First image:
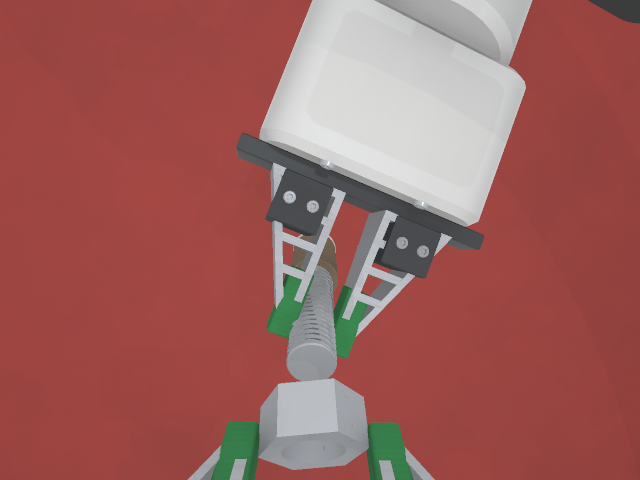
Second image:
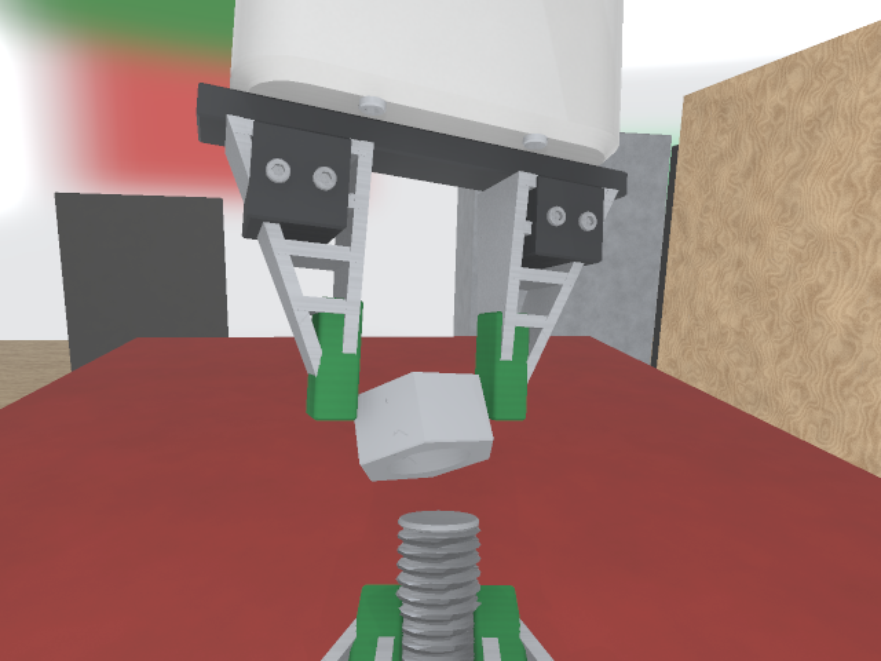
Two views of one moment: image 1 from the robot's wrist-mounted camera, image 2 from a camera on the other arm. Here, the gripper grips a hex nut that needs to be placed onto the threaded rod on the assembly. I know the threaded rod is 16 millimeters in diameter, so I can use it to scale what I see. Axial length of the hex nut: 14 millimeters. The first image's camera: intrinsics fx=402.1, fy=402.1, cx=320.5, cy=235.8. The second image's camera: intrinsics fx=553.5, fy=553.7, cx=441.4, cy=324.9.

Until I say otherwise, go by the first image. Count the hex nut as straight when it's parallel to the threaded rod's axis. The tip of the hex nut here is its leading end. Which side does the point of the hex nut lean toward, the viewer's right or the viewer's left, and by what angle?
The viewer's left, 3°
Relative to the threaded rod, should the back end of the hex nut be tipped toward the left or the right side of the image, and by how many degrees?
Toward the left side, 3 degrees
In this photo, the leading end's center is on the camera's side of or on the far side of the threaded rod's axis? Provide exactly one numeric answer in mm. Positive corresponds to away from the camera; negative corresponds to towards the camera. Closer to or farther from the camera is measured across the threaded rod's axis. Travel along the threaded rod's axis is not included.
+5
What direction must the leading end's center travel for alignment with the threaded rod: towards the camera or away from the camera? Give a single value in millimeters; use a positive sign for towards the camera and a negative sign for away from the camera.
+5
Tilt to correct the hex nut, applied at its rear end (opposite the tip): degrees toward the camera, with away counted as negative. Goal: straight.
21°
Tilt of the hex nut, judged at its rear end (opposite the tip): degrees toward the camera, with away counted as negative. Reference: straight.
-21°
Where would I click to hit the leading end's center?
(311,400)
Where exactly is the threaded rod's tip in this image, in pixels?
(311,364)
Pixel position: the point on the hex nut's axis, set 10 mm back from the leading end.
(313,437)
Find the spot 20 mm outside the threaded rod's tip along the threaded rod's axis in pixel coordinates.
(310,417)
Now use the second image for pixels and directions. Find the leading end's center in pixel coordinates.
(429,461)
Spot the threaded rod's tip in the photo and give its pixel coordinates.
(438,517)
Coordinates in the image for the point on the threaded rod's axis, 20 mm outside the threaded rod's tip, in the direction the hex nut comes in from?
(439,410)
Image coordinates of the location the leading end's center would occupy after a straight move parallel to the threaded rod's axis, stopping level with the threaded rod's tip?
(428,513)
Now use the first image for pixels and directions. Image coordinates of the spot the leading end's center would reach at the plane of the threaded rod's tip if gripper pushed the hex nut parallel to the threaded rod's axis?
(312,376)
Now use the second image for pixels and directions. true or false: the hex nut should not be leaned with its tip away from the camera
false
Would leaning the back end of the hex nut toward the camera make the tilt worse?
No
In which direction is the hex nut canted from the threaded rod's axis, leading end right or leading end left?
right
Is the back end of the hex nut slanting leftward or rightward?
It slants leftward.
